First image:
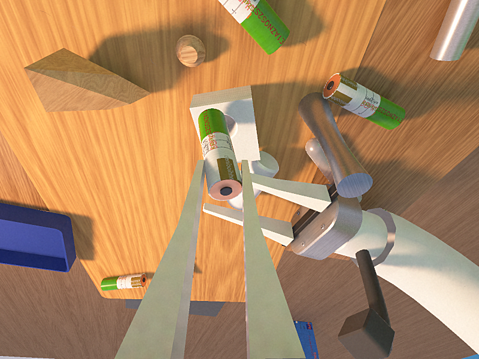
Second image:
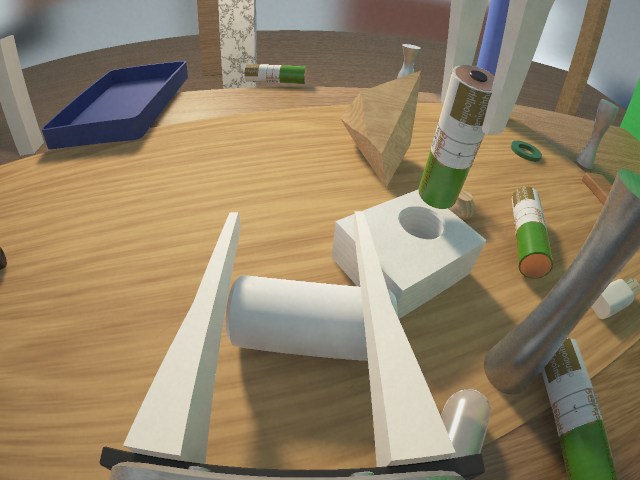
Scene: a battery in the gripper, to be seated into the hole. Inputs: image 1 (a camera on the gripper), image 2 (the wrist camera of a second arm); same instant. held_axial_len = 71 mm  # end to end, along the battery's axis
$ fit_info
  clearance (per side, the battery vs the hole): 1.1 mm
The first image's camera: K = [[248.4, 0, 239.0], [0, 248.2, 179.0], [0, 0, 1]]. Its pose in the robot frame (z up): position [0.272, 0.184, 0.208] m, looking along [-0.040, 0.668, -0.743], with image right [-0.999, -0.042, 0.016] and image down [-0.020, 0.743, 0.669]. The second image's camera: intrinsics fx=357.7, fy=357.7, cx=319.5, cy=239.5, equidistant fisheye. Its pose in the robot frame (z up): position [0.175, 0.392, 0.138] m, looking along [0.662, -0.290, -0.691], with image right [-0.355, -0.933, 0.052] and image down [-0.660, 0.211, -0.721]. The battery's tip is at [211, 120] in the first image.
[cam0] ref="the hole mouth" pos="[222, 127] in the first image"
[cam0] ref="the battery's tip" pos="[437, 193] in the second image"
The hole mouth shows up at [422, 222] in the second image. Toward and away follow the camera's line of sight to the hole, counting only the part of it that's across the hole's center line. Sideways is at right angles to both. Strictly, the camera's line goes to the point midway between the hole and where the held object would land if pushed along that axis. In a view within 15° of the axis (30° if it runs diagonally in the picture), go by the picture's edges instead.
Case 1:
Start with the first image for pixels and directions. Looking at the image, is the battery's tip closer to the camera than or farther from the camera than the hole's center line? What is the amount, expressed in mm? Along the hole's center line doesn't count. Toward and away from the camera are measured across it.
closer, 11.3 mm

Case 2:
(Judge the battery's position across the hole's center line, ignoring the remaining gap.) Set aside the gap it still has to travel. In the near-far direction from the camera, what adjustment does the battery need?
Move it farther from the camera.

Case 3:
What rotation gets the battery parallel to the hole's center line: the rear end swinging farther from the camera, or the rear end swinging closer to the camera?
closer

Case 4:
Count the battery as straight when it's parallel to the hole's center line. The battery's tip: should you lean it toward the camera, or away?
away

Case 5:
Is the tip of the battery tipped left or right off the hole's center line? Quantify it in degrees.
left, 11°

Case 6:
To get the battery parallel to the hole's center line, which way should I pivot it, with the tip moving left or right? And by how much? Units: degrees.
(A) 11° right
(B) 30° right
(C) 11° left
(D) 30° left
A

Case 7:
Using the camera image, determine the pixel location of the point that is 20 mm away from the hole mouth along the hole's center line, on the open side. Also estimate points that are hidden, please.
[221, 141]

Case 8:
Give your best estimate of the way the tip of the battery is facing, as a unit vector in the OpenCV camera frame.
[-0.19, -0.74, 0.64]

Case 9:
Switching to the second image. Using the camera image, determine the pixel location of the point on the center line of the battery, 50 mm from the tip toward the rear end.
[465, 116]

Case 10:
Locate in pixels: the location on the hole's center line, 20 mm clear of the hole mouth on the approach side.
[432, 190]

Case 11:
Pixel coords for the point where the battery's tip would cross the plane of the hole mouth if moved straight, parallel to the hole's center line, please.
[433, 208]

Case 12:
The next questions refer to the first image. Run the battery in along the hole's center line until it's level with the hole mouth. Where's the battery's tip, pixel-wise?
[212, 114]

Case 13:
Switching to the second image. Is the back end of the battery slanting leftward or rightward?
It slants rightward.
